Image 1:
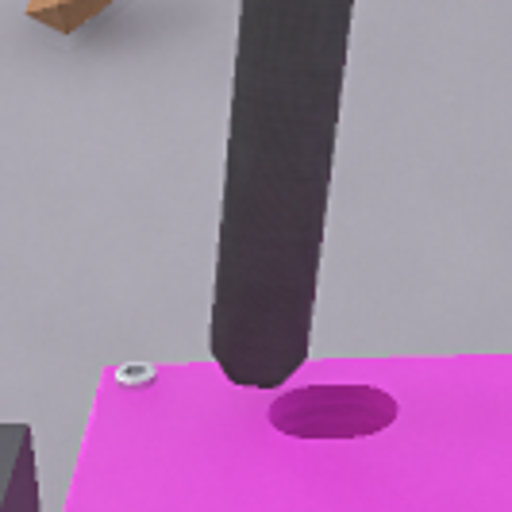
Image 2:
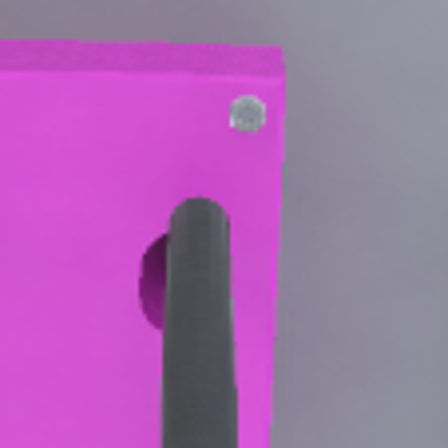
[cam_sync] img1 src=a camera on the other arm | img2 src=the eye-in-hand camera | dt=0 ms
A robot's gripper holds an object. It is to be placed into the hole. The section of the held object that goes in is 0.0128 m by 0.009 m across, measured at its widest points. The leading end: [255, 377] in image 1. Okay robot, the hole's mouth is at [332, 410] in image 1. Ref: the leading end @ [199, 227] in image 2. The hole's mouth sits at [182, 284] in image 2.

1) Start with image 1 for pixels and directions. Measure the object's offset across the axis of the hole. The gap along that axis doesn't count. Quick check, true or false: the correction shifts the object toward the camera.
True
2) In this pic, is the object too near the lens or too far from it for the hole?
Too far
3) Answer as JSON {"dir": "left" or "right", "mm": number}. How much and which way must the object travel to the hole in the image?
{"dir": "right", "mm": 9.8}
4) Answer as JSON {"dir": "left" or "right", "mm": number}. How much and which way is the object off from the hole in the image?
{"dir": "left", "mm": 9.8}
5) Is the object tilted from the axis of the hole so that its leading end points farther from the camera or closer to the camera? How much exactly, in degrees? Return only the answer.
closer, 1.5 degrees
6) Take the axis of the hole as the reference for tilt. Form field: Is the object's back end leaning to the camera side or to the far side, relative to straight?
The back end leans 1.5° to the far side.
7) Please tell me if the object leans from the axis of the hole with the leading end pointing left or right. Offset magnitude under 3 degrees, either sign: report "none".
left
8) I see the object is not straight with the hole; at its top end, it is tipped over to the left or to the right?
It is tipped to the right.
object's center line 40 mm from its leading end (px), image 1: [288, 81]
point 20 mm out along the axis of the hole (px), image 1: [325, 273]
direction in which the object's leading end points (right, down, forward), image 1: [-0.12, 0.86, 0.50]
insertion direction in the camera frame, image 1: [0.05, 0.84, 0.53]
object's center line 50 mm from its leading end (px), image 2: [199, 382]
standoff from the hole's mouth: 4.0 mm
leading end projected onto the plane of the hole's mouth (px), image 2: [199, 221]
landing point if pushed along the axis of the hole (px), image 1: [257, 403]
